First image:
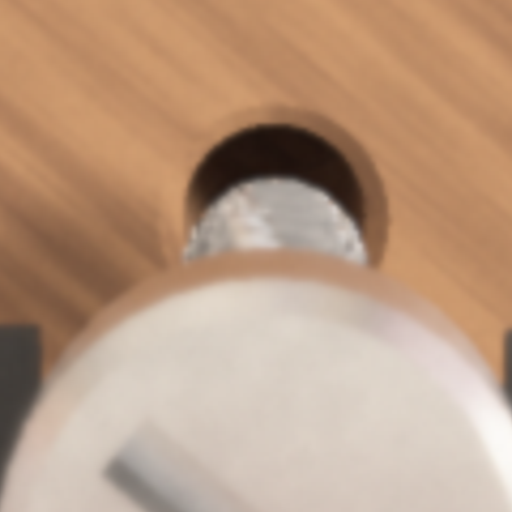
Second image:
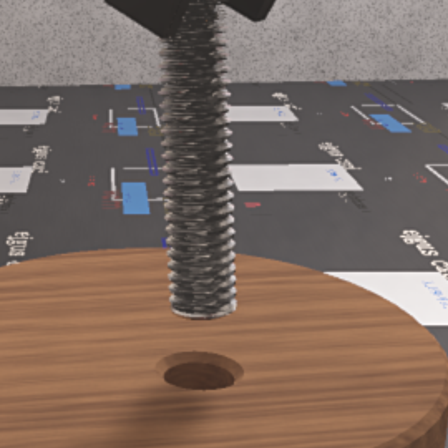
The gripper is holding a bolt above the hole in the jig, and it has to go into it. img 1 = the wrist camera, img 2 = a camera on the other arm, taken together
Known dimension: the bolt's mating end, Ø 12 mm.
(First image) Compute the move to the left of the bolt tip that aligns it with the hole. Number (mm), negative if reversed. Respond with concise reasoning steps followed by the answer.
Leading end at (274, 269), hole at (274, 220)
Gap along the axis ≈ 11.9 mm
Pushed straight in, it lands at (274, 225)
Its miss has a component of 0.7 px to the right
Scale that way ≈ 14.51 px/mm
Offset = 0.7 / 14.51 = 0.0 mm
Answer: 0.0
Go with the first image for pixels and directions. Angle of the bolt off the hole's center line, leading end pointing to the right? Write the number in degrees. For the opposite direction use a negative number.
0
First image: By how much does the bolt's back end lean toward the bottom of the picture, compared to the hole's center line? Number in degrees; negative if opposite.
-5
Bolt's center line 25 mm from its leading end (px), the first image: (273, 342)
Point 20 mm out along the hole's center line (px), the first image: (273, 296)
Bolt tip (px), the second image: (203, 309)
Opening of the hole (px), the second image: (199, 370)
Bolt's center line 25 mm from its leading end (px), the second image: (197, 171)
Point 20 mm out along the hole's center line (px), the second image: (202, 266)
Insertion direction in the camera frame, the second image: [0.03, 0.94, 0.34]
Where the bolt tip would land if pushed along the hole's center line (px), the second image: (200, 370)
